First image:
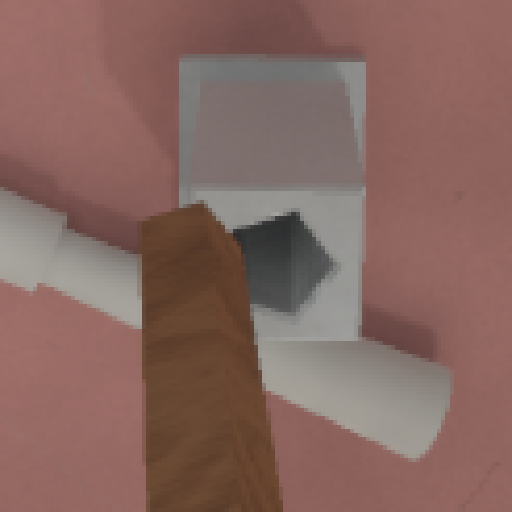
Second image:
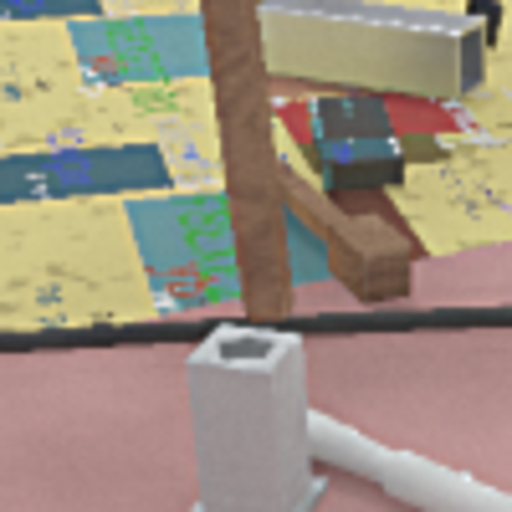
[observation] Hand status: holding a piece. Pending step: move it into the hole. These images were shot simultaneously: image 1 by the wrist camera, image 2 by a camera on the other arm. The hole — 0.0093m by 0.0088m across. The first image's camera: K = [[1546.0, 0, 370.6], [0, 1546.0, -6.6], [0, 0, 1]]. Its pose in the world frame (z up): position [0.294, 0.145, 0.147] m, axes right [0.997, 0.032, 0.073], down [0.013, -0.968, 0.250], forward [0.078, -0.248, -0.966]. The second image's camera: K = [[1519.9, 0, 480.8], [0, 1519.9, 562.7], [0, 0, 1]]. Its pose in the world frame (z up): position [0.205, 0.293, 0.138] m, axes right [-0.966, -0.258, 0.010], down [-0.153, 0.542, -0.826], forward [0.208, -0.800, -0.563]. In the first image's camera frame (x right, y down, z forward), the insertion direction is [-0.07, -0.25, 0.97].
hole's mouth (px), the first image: (276, 266)
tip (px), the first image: (185, 248)
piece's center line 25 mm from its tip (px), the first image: (202, 441)
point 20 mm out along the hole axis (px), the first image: (280, 388)
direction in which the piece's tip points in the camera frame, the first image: [-0.15, -0.30, 0.94]
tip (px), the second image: (268, 313)
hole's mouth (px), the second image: (244, 346)
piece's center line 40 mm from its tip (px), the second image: (232, 38)
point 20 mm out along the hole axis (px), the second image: (234, 226)
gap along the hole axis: 9 mm
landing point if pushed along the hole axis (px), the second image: (272, 368)
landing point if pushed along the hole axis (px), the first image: (190, 201)
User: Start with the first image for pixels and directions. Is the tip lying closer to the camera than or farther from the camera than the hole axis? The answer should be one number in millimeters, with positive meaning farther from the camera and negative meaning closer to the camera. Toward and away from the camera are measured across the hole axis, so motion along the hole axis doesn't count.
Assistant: -6
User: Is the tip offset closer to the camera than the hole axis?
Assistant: yes
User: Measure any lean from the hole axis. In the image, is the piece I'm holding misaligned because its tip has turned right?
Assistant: No
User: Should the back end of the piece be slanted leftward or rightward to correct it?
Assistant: It should be slanted leftward.
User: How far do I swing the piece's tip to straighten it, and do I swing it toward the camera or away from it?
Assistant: 3°, away from the camera
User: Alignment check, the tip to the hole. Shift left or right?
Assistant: right
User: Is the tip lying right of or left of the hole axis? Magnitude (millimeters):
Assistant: left, 7 mm
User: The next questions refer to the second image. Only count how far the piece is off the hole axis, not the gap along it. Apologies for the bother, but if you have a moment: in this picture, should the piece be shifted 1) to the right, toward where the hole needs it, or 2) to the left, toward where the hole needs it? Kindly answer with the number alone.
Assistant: 2
